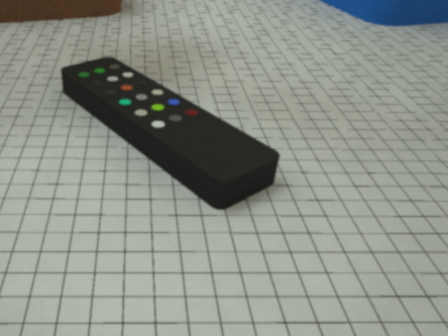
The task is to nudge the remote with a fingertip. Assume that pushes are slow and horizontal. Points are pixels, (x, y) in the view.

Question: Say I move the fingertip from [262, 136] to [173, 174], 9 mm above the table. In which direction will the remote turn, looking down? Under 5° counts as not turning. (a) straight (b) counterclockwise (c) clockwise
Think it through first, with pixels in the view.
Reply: In the view, it goes mostly left.
The center of mass is at [153, 117].
The push's line passes below the center of mass.
Pushing left, below the center of mass, turns it clockwise.
Answer: c
